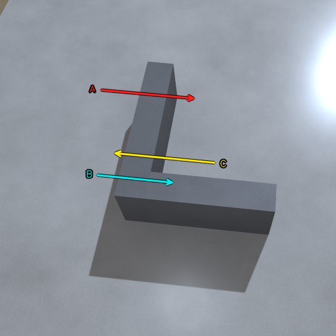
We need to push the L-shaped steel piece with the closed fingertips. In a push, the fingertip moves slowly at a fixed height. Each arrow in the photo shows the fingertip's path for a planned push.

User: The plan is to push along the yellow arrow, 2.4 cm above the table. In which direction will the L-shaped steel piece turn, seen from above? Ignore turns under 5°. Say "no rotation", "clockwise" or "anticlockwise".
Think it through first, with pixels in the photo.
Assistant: The push goes from (214, 162) to (115, 153).
In the photo, it goes mostly left.
The center of mass is at (174, 165). Projected to the push's height, it's at (173, 159).
The push's line passes through the center of mass.
Pushing left, through the center of mass, slides it with almost no turn.
Answer: no rotation
